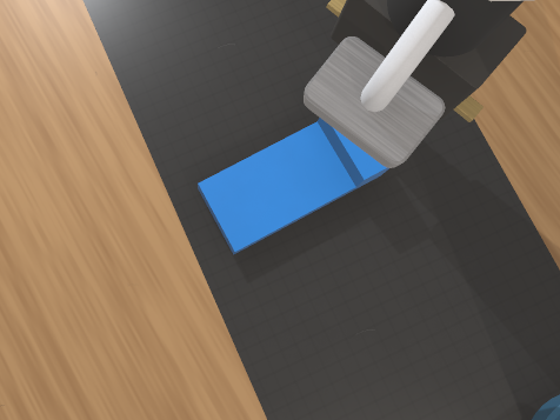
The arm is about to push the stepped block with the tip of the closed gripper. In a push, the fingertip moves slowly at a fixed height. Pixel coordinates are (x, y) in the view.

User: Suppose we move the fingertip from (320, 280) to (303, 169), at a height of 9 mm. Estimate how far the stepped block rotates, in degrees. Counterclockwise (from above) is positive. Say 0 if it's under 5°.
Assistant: 0
